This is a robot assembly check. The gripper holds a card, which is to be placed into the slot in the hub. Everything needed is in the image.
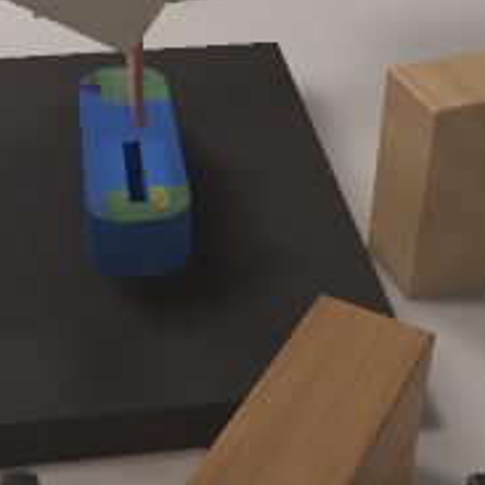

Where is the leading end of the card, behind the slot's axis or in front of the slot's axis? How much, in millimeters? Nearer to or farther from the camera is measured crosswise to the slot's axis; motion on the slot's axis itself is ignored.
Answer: behind, 1.2 mm

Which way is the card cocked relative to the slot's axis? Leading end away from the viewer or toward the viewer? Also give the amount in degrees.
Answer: 0 deg

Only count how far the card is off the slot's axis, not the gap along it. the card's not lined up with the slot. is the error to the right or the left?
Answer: to the right
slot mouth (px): (135, 170)
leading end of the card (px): (136, 102)
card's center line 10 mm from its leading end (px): (135, 63)
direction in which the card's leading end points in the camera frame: [0.00, 0.82, 0.57]
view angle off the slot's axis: 57 deg
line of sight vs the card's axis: 60 deg
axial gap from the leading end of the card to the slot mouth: 17.7 mm
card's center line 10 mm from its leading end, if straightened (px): (135, 63)
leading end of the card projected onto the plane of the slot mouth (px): (139, 167)
